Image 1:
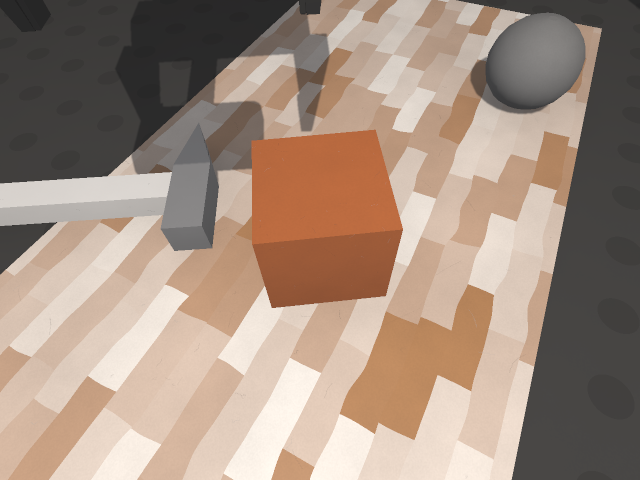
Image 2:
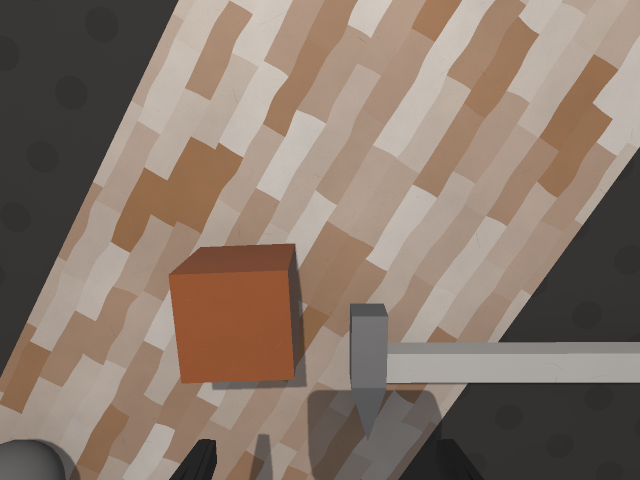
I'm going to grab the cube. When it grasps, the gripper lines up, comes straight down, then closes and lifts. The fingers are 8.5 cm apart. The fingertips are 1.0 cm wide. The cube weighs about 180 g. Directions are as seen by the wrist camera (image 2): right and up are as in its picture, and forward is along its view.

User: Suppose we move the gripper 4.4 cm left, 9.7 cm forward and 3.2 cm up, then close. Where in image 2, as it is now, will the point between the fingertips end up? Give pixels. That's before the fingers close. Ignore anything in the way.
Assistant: (251, 323)

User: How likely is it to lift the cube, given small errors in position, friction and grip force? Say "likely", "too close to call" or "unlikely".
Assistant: likely

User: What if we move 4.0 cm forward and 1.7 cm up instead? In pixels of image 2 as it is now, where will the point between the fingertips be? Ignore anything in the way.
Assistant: (324, 377)

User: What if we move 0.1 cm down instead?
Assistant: (325, 453)

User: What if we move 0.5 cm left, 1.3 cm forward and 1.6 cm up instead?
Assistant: (313, 397)
